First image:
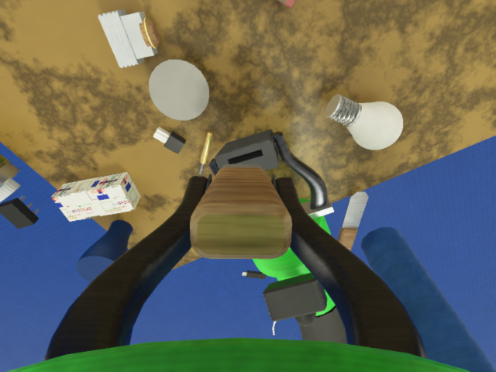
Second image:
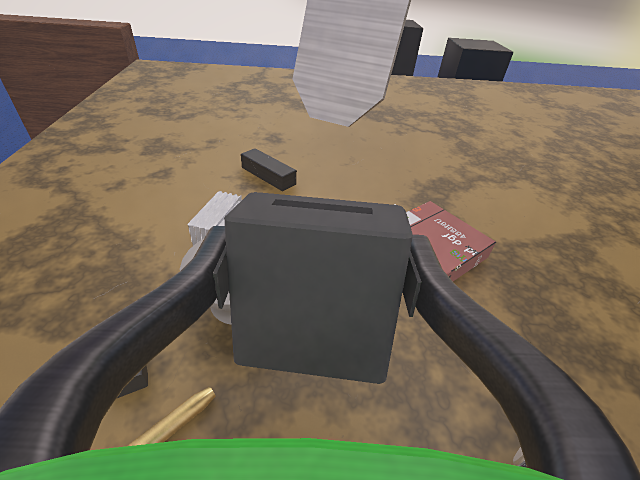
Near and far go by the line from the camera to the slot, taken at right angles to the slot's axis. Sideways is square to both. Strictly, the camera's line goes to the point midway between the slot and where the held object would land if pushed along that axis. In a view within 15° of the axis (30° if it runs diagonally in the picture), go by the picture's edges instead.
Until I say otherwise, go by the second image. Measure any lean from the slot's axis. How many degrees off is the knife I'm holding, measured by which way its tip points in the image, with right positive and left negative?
-10°

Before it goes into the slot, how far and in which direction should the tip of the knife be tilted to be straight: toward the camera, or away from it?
6° away from the camera

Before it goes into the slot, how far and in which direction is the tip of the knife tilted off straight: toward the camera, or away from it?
6° toward the camera

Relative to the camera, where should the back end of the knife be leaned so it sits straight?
Toward the camera
